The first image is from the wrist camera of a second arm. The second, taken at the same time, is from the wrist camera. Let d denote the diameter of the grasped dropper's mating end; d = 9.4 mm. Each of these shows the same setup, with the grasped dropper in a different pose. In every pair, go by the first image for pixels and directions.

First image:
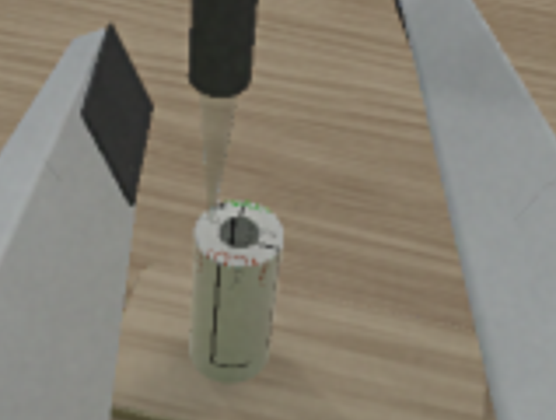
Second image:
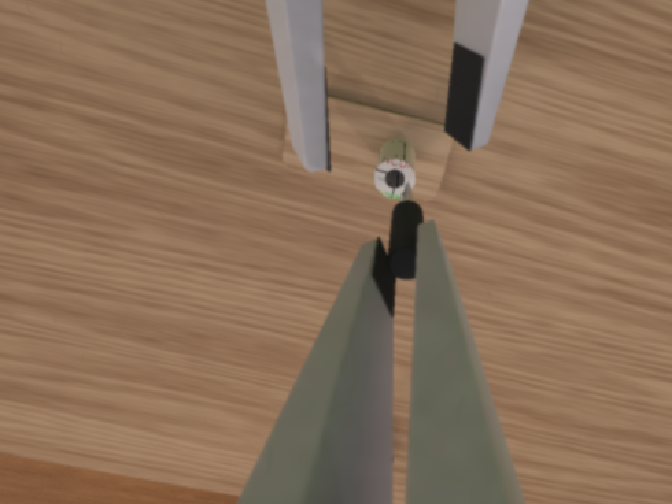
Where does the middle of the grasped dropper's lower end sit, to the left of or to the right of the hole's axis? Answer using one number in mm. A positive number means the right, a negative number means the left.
-7
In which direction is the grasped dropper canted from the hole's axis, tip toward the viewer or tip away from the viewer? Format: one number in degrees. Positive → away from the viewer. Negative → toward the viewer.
0
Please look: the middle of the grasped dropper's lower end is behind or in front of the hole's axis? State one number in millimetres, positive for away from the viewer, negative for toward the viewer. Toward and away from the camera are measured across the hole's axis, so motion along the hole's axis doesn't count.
0
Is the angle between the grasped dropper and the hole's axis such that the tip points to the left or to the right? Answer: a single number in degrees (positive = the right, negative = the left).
0
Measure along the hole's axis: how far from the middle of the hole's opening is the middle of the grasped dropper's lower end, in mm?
5 mm

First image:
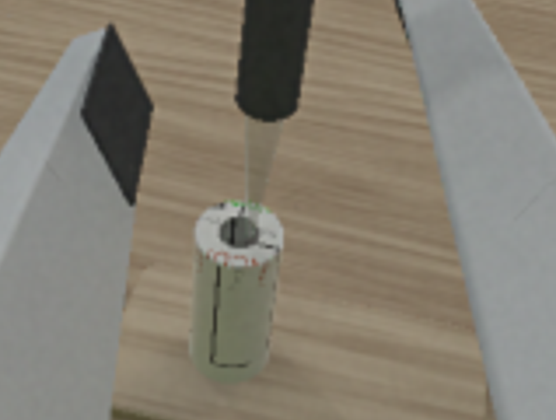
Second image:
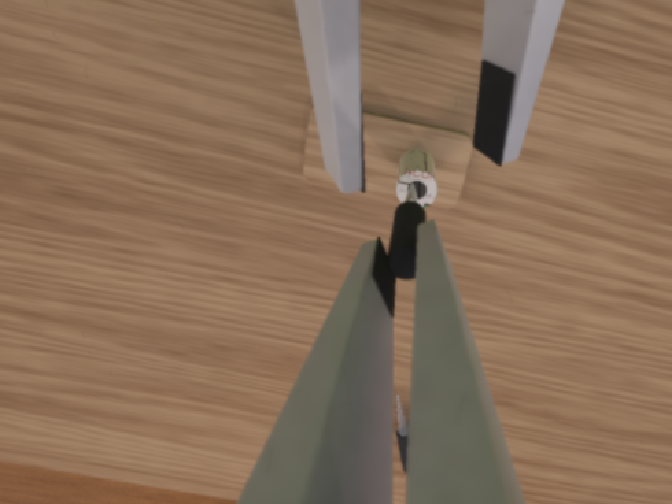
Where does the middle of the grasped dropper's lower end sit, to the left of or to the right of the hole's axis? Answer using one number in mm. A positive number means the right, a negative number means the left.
3
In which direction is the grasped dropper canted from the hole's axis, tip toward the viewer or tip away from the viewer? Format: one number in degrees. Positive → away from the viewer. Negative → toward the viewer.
0
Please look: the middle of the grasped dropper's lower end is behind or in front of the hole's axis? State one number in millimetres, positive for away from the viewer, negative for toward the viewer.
-4
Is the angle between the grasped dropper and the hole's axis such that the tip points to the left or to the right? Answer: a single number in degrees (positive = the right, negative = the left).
-1
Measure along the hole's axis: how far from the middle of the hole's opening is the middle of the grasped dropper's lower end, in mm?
3 mm

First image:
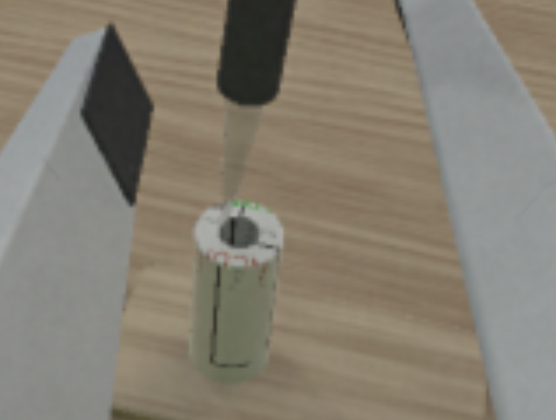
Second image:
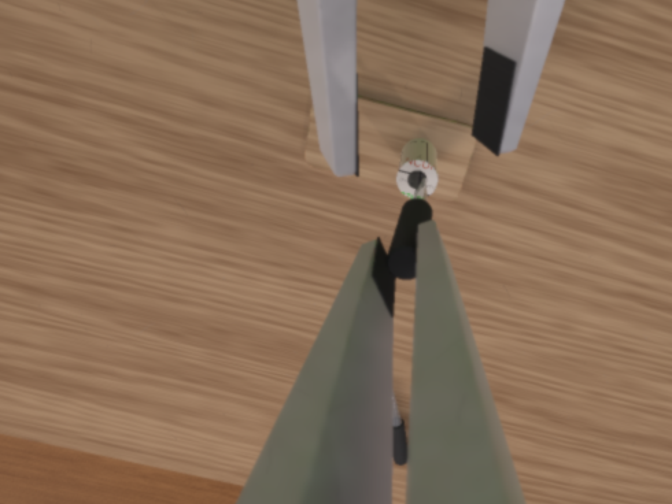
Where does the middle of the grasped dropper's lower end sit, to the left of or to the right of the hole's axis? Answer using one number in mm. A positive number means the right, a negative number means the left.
-4
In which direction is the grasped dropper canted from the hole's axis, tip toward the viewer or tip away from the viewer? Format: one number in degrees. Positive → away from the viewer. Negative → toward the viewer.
-1
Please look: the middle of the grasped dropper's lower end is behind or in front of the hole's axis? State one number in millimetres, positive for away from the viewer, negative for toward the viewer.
-2
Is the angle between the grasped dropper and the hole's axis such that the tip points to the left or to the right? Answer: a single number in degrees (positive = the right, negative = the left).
-4
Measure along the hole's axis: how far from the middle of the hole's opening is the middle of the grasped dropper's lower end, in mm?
4 mm

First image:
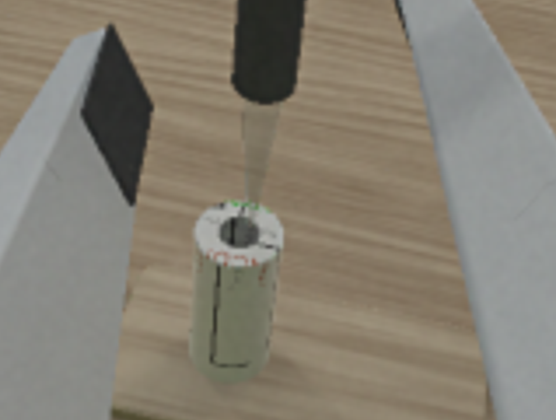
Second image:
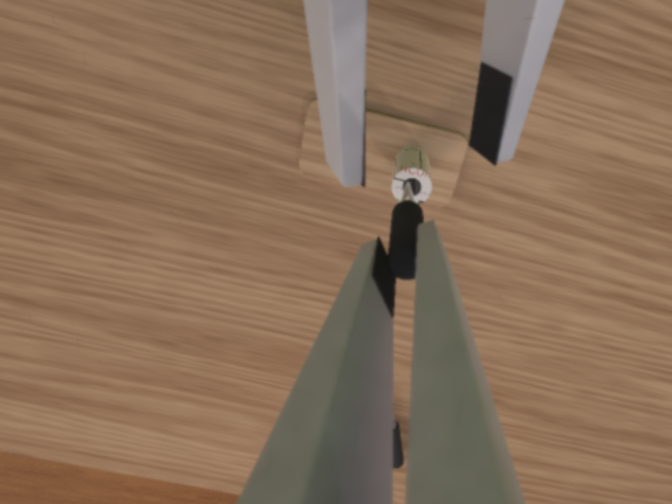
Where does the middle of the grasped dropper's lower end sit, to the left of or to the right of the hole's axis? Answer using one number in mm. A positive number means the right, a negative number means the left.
2
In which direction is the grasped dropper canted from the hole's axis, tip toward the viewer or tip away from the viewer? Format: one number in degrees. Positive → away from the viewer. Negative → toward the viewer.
0
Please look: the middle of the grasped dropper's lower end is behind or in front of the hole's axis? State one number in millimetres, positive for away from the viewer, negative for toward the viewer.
-5
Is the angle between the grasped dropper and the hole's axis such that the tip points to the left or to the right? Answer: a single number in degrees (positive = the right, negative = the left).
0
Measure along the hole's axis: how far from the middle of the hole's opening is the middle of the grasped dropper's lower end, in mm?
8 mm

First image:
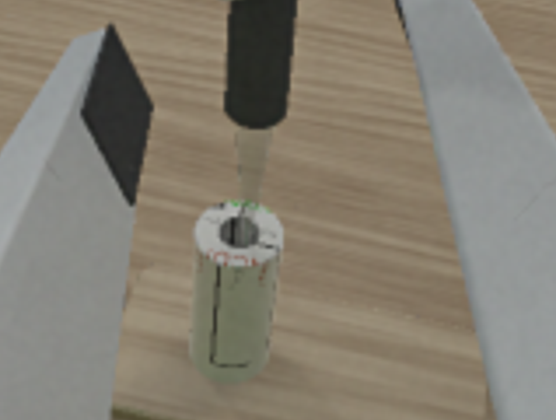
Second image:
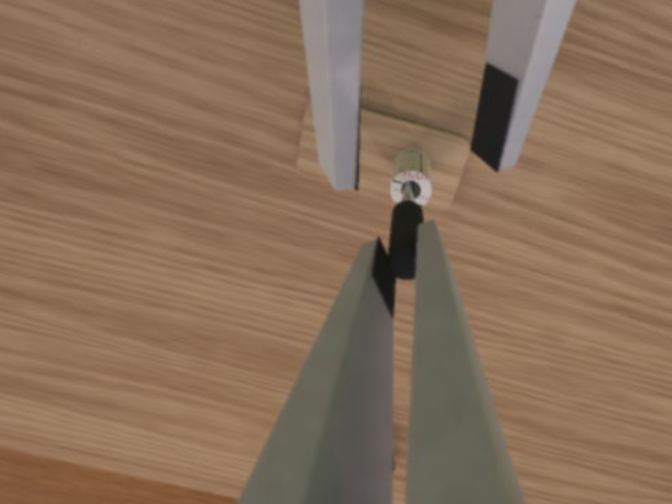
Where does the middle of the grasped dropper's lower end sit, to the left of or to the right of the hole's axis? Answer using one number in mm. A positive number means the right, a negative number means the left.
2
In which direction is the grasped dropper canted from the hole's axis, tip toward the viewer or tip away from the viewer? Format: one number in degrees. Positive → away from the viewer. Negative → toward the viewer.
0
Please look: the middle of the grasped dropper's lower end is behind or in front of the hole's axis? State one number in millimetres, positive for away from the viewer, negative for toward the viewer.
-4
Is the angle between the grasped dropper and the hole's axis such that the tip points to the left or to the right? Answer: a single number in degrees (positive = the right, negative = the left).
1
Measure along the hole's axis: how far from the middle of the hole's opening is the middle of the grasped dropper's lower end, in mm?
0 mm
